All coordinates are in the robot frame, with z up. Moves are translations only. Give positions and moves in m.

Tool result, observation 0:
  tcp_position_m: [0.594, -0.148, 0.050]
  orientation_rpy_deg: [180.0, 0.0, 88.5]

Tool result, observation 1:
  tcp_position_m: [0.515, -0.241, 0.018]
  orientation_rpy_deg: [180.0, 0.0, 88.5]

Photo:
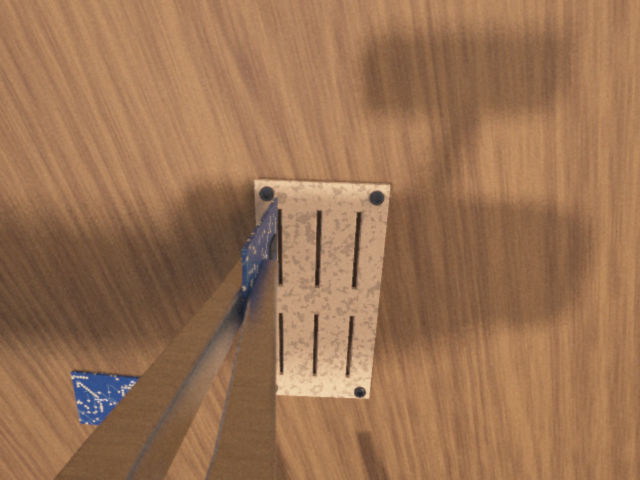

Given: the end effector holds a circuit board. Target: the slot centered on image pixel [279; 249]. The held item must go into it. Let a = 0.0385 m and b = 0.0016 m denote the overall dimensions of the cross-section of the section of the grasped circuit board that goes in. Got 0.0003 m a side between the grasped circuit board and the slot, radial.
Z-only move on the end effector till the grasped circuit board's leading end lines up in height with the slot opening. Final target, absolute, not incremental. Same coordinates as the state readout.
[0.515, -0.241, 0.011]
